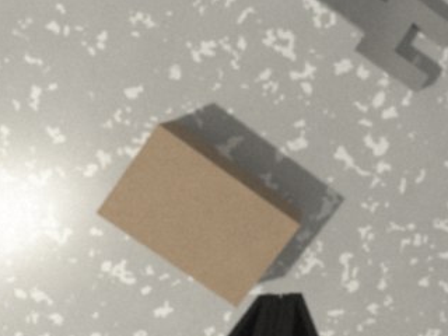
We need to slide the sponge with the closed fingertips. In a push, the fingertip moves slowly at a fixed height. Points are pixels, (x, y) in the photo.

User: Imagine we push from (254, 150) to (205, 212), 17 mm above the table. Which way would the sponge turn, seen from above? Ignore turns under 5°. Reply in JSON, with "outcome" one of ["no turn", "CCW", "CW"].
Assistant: {"outcome": "no turn"}

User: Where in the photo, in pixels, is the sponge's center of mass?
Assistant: (204, 212)

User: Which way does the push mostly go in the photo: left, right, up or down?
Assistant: down
